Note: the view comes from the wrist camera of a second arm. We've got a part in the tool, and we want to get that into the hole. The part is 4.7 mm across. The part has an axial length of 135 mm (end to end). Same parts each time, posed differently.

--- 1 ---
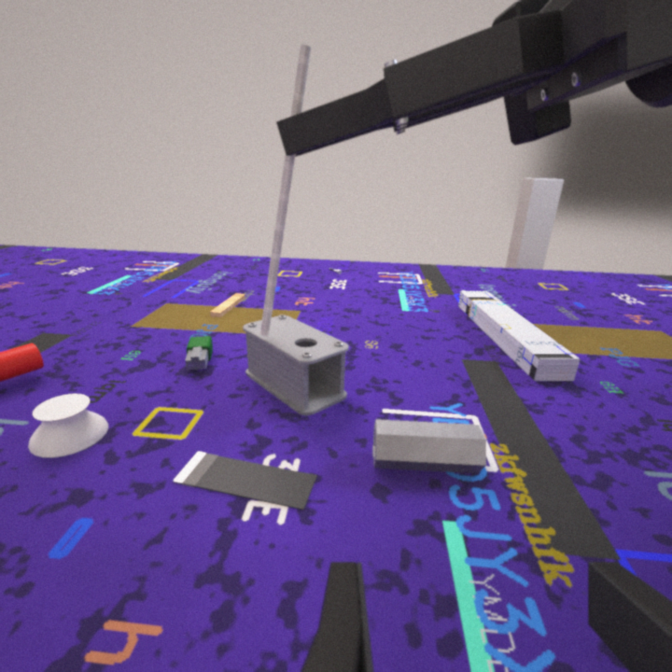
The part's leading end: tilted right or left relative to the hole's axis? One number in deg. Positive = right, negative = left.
-10

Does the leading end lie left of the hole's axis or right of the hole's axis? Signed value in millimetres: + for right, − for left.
-22
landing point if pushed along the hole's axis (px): (264, 339)
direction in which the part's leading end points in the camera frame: [-0.19, 0.92, 0.35]

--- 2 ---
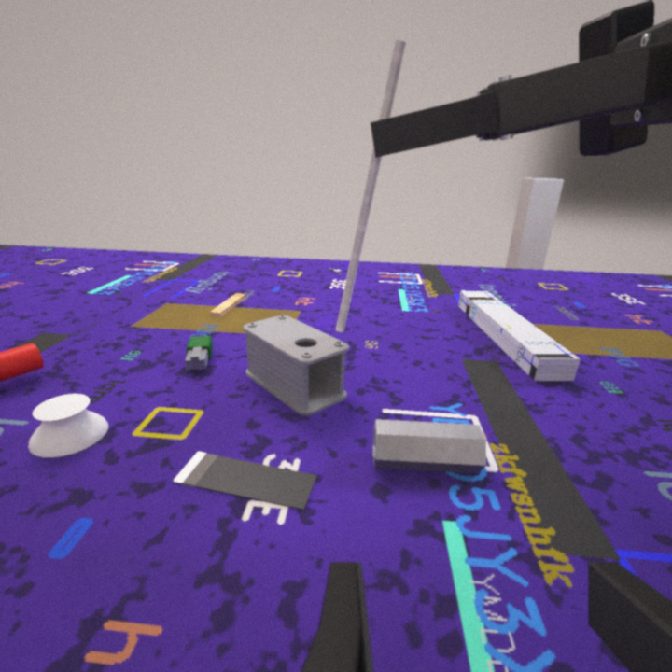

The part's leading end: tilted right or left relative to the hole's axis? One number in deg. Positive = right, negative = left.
-9

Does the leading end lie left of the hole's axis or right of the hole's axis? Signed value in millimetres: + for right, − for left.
+19
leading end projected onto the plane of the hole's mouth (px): (339, 336)
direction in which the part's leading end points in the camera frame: [-0.18, 0.87, 0.45]

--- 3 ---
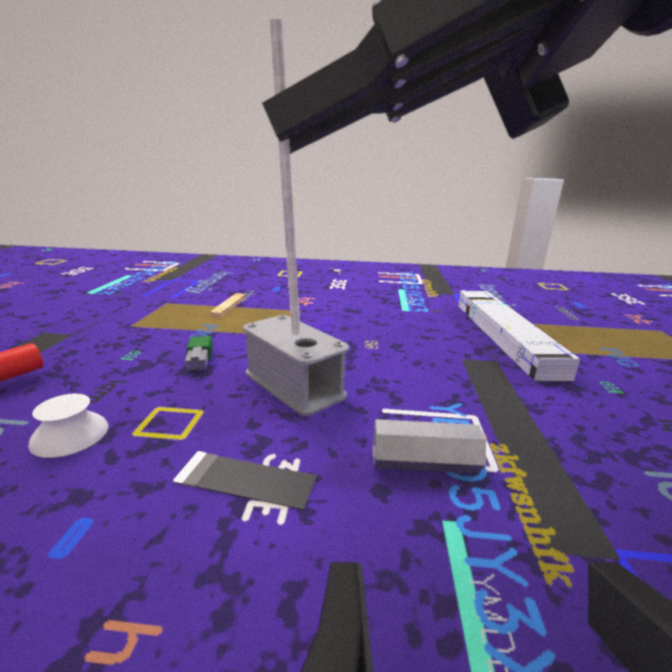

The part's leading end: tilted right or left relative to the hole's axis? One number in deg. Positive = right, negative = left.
+3

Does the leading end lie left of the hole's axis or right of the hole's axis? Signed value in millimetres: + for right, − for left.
-5
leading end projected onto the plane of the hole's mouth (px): (296, 341)
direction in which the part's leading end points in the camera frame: [0.01, 0.88, 0.47]

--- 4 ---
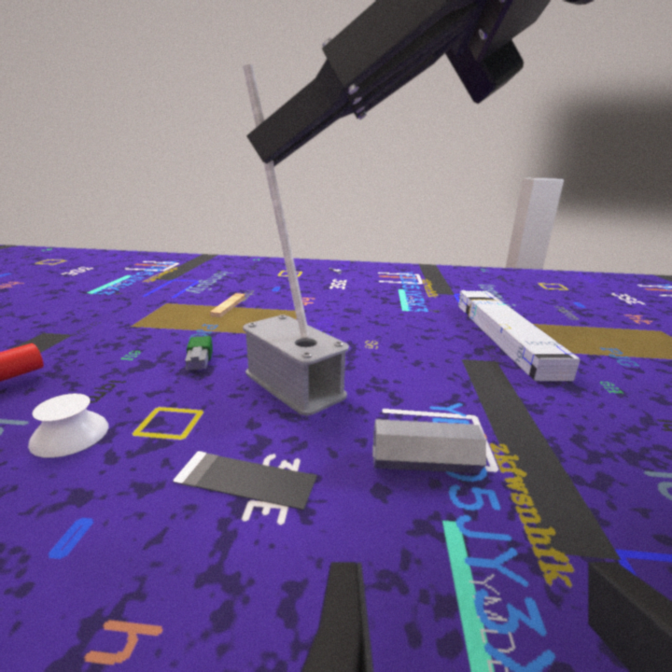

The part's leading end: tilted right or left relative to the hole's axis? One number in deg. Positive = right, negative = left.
+11

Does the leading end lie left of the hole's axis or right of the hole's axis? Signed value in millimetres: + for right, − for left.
0
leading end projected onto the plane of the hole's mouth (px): (305, 337)
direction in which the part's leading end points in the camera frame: [0.18, 0.95, 0.26]

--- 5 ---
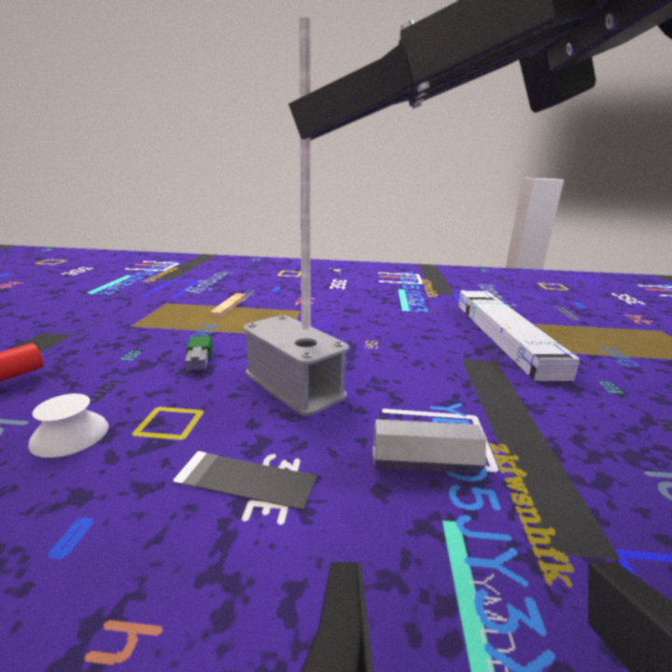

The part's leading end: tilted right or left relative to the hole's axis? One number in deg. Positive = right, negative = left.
0

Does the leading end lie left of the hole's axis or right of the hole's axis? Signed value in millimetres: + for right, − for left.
0
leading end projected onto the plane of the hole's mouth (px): (305, 342)
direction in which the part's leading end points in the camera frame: [-0.03, 0.92, 0.39]

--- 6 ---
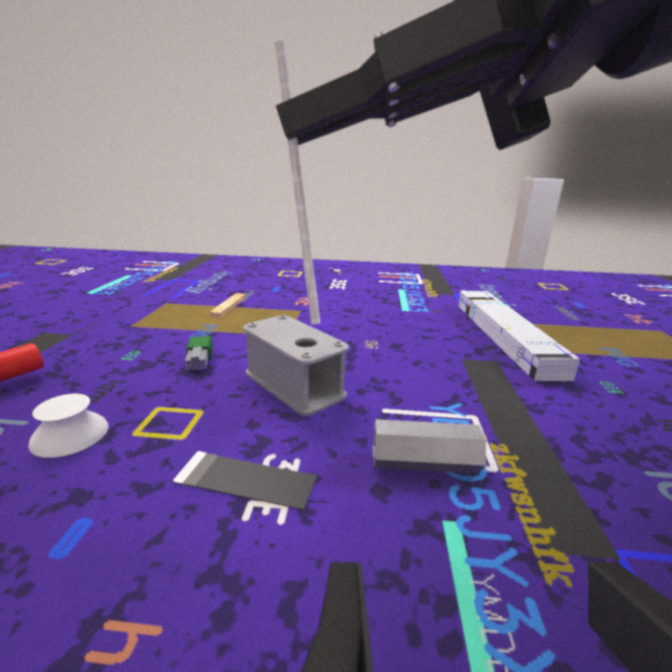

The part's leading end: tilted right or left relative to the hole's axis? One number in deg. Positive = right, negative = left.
+8

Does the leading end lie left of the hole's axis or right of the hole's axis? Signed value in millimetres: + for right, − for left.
+5
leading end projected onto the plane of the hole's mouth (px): (315, 347)
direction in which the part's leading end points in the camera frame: [0.12, 0.98, 0.12]

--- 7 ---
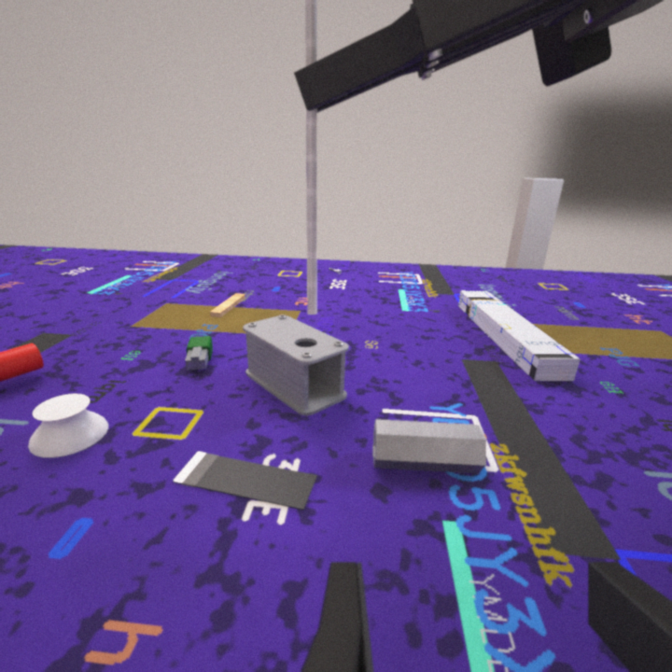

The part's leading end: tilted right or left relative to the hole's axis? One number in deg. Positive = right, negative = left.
0

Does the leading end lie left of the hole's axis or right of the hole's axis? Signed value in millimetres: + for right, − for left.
+3
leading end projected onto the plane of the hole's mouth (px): (311, 348)
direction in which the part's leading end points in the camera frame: [-0.02, 0.94, 0.33]

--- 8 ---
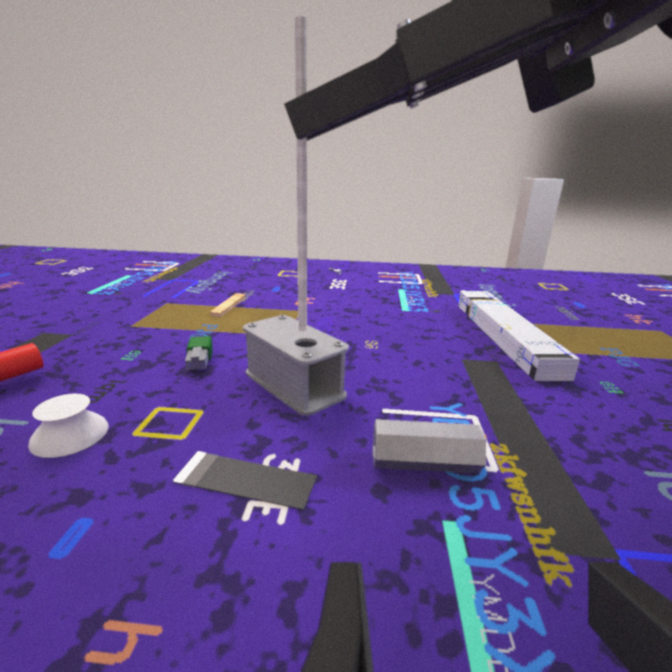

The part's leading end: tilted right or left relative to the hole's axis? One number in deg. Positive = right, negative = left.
0

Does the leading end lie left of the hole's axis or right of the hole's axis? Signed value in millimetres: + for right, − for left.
-2
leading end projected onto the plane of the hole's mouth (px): (302, 343)
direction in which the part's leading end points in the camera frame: [-0.03, 0.92, 0.39]
